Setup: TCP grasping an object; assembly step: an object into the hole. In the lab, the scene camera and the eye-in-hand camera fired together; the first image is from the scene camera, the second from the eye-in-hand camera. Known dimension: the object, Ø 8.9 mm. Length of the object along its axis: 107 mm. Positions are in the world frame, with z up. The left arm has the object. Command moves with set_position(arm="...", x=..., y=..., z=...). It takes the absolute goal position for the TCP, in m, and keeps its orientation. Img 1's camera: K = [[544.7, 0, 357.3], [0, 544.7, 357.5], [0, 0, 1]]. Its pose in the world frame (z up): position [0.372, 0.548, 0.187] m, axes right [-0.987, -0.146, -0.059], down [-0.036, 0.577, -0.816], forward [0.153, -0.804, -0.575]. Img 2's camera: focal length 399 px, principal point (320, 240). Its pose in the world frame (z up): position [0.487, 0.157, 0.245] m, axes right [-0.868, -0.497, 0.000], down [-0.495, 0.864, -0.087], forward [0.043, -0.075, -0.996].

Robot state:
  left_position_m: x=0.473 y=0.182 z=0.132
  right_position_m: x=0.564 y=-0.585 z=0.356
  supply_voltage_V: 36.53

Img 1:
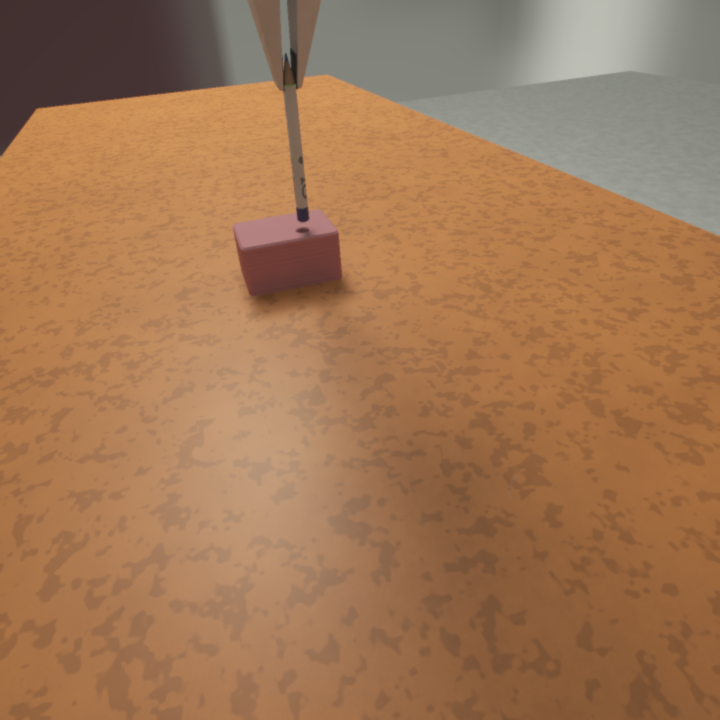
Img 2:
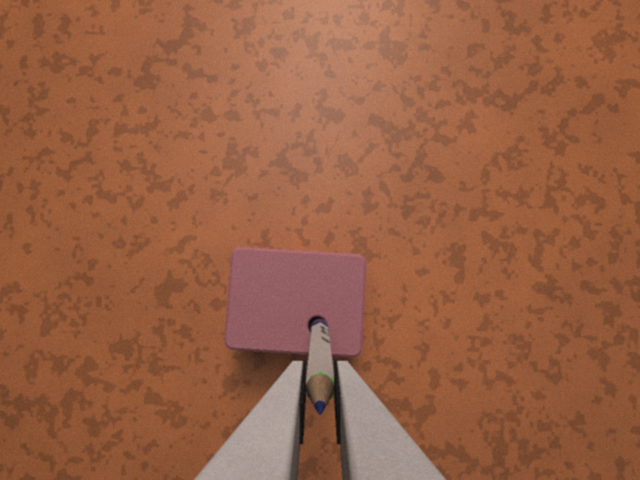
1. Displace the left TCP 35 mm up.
set_position(arm="left", x=0.473, y=0.182, z=0.167)
